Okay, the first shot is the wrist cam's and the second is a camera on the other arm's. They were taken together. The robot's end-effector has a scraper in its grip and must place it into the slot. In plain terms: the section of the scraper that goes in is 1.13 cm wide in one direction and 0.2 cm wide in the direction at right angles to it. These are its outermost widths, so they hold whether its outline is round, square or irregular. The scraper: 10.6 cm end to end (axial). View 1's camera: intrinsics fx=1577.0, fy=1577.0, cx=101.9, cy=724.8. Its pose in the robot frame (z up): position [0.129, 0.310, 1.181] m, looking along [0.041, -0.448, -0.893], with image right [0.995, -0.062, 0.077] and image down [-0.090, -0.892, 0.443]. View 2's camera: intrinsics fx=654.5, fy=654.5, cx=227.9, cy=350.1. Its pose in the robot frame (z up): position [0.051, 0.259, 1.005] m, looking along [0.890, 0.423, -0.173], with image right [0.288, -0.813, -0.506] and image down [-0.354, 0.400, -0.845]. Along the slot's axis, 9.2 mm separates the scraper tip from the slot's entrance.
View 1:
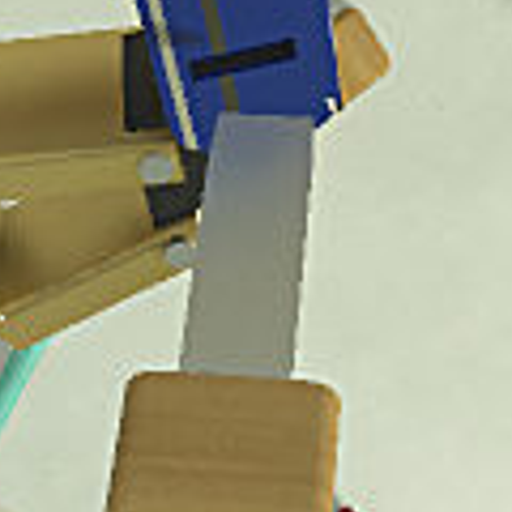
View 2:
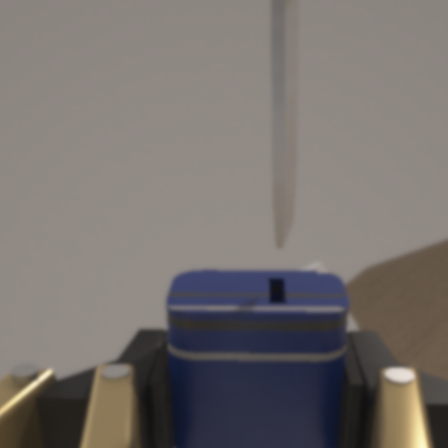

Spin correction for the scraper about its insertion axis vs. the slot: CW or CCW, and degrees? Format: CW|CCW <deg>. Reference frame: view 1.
CCW 12
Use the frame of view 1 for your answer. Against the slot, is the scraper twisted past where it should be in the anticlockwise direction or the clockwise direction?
clockwise
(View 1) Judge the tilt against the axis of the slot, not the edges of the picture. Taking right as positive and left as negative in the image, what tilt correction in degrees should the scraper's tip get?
-8°
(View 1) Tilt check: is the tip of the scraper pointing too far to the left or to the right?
right
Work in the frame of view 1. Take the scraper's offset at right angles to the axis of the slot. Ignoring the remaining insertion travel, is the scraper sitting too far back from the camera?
Yes.
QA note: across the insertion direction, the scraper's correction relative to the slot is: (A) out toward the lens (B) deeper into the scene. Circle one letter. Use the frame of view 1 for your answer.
A
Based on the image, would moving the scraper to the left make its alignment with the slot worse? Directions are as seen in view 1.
No
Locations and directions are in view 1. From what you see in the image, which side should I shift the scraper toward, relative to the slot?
The left
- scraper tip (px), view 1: [266, 119]
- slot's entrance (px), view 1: [242, 60]
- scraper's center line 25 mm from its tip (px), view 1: [246, 280]
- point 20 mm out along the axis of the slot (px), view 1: [250, 181]
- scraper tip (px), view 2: [285, 235]
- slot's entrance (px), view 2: [277, 290]
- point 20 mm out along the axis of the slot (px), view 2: [280, 174]
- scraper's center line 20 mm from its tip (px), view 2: [285, 116]
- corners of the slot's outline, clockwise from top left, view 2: [268, 277], [284, 277], [286, 304], [269, 303]
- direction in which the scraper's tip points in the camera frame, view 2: [0.05, 0.82, 0.57]
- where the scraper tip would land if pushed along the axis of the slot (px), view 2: [283, 285]
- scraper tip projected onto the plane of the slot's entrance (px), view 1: [262, 64]
